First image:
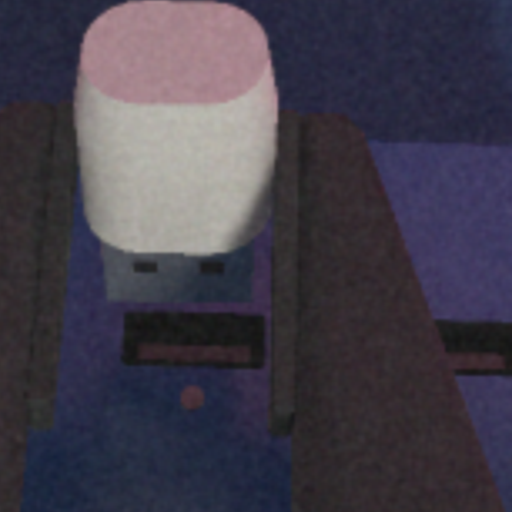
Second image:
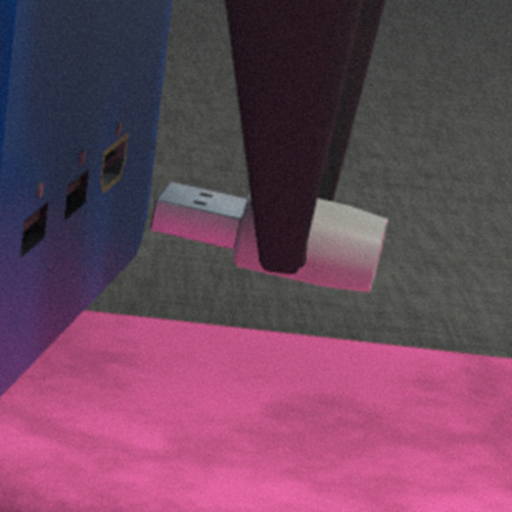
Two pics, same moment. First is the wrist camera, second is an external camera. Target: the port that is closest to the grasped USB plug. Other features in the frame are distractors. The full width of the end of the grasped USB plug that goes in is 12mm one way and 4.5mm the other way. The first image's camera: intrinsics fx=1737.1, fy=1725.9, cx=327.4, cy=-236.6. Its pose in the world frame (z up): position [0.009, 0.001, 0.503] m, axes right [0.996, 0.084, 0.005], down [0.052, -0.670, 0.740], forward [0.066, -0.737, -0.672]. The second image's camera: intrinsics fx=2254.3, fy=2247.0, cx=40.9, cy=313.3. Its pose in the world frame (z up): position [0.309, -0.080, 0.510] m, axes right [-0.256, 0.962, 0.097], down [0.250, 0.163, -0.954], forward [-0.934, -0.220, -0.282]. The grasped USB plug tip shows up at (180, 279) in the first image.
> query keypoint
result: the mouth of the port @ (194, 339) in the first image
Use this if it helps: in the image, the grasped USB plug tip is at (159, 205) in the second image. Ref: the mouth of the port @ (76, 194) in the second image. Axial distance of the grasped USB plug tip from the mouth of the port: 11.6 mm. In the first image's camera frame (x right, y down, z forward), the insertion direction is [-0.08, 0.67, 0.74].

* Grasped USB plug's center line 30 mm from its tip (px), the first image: (175, 58)
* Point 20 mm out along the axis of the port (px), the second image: (217, 216)
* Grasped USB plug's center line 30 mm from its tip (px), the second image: (372, 254)
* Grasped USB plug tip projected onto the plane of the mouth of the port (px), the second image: (79, 192)
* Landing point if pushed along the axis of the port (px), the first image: (177, 338)
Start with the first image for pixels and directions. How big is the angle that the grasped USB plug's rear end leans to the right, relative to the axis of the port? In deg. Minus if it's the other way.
-2
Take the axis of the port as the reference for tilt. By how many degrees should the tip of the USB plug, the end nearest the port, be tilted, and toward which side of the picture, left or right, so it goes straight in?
2° to the left
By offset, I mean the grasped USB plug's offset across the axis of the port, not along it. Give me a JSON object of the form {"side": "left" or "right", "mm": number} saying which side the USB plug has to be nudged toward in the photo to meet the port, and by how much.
{"side": "right", "mm": 1.5}
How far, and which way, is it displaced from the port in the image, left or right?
1.5 mm left
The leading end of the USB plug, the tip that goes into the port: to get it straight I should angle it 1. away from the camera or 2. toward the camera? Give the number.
1
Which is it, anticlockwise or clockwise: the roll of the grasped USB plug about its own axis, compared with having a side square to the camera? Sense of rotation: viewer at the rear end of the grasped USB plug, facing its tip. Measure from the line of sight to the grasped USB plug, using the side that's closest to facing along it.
Clockwise
